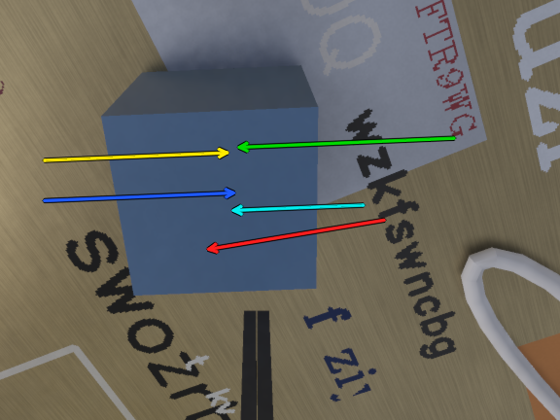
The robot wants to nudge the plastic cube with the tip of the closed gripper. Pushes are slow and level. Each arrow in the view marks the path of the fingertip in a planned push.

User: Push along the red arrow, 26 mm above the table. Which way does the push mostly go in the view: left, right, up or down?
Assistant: left

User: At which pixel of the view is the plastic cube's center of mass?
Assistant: (223, 172)

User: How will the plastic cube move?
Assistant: It slides, and turns clockwise by about 40° (seen from above).
